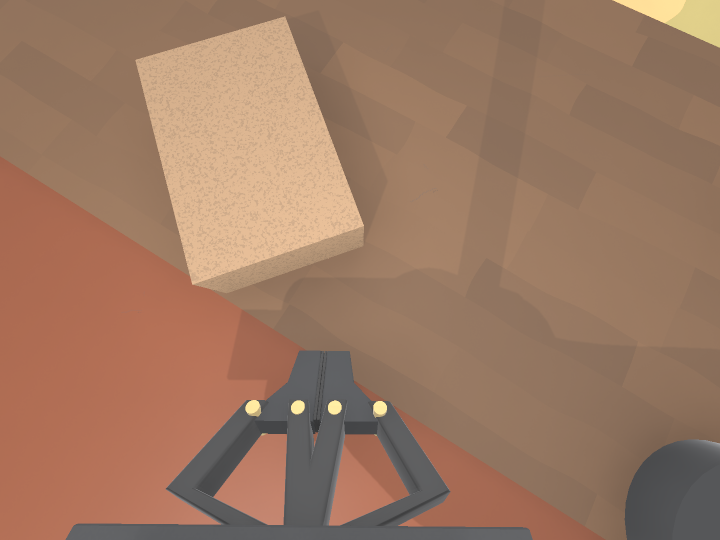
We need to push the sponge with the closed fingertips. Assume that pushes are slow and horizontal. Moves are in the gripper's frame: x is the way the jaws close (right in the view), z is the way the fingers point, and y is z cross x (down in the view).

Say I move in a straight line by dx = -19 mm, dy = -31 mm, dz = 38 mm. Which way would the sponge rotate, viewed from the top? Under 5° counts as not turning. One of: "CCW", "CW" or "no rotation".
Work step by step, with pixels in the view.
The push goes from (325, 358) to (285, 242).
In the view, it goes mostly up.
The center of mass is at (255, 157).
The push's line passes through the center of mass.
Pushing up, through the center of mass, slides it with almost no turn.
Answer: no rotation
